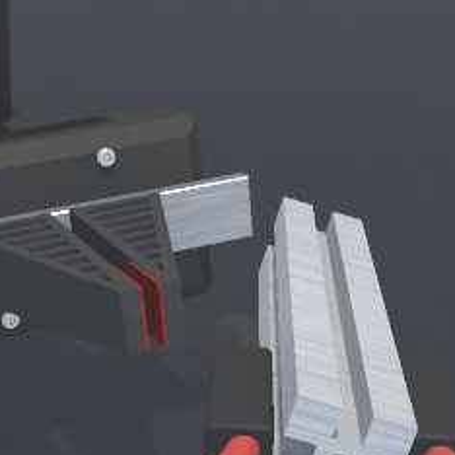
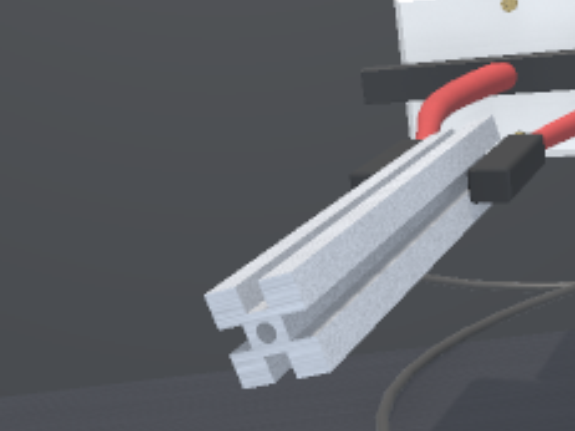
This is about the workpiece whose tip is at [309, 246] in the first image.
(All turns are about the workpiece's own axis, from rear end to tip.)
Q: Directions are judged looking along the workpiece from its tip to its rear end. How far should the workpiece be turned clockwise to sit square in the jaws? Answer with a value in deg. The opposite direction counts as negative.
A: 14
